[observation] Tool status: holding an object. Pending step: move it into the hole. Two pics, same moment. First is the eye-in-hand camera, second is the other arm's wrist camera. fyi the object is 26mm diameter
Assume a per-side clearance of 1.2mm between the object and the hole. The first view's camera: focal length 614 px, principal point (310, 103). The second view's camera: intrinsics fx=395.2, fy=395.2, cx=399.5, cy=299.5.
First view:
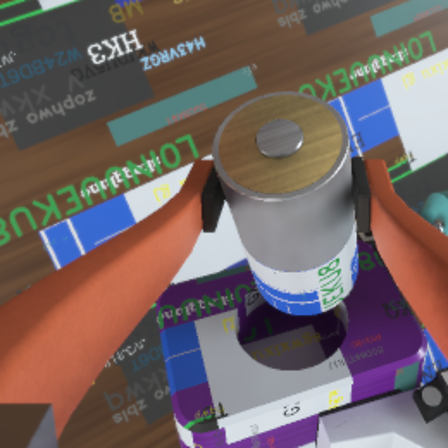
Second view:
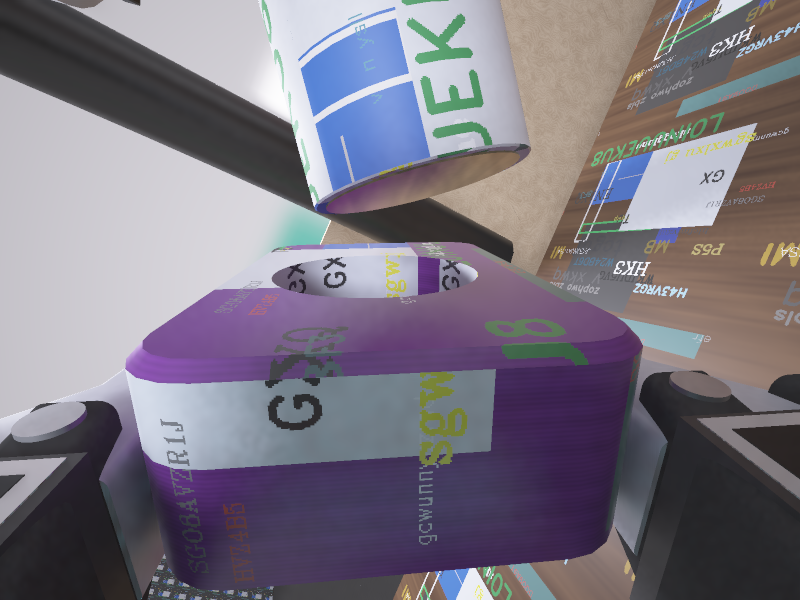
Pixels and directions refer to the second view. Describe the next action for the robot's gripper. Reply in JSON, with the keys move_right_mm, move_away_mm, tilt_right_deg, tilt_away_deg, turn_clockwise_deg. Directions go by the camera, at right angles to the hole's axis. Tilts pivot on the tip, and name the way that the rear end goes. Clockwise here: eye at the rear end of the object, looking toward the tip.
{"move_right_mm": -6.0, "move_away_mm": 5.3, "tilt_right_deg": 14, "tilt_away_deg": -9, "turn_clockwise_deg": 0}
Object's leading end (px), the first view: (306, 265)
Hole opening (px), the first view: (291, 319)
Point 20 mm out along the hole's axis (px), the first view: (290, 262)
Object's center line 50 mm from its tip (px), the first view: (280, 140)
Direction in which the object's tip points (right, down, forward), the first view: [0.09, 0.66, 0.74]
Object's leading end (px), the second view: (421, 187)
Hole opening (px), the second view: (376, 271)
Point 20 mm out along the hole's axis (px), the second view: (372, 117)
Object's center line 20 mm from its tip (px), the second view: (379, 15)
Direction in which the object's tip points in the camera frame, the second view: [0.25, 0.96, 0.11]
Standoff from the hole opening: 11 mm
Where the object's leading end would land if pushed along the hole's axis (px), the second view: (420, 279)
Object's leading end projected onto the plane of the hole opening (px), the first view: (306, 296)
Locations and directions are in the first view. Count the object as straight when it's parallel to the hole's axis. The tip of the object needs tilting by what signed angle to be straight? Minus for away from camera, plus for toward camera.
+16°
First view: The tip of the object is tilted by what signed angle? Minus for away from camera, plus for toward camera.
-16°
